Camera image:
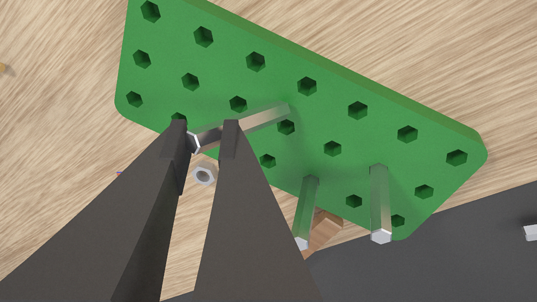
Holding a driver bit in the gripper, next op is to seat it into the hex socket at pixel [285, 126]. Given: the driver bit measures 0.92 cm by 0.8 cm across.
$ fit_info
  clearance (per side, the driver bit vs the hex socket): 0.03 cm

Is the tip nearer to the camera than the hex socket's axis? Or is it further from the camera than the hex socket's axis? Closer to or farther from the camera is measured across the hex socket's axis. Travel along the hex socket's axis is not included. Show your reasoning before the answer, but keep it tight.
Tip at x=283, y=109, hex socket at x=285, y=126
Gap along the axis ≈ 3.6 mm
Pushed straight in, it lands at x=284, y=105
Its miss has a component of 19.5 px nearer to the camera
Scale that way ≈ 1.82 px/mm
Offset = 19.5 / 1.82 = 10.7 mm
=> nearer
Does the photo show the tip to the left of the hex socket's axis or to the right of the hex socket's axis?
left
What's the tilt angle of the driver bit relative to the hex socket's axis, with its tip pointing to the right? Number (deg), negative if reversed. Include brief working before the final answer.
Tip at x=283, y=109
50 mm back along its center line: x=200, y=139
If it were straight, that would be at x=257, y=176
The difference has a component of 66.9 px to the left
At about 2.81 px/mm, that's 66.9 / 2.81 = 23.8 mm
Its back end leans asin(23.8 / 50) = 28° that way, so its tip points to the right
=> 28
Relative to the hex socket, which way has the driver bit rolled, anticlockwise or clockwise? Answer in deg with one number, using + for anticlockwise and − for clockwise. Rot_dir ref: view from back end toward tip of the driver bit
21
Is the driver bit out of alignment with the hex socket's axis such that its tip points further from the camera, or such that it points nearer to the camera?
further
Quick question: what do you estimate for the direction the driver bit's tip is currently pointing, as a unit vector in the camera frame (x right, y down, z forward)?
[0.63, -0.30, 0.71]
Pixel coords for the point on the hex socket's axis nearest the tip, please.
x=284, y=130
